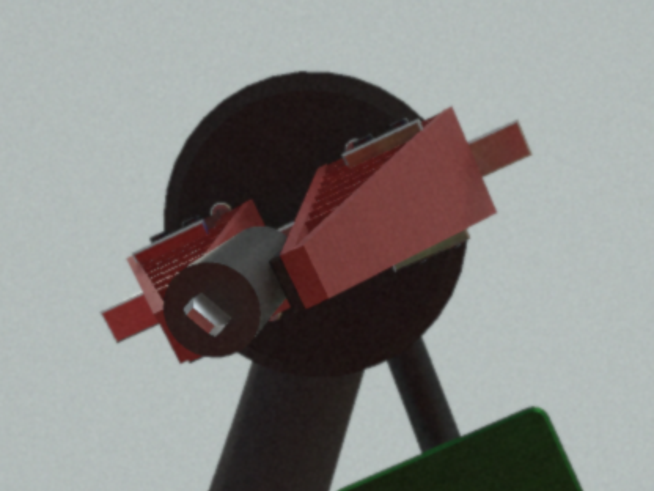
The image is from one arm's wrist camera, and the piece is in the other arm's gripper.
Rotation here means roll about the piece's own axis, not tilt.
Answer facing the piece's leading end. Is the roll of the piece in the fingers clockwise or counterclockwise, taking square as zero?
counterclockwise
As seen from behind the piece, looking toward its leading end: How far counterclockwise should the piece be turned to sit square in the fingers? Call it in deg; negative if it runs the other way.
23.9
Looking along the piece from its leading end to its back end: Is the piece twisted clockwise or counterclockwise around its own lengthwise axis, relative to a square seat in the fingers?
counterclockwise
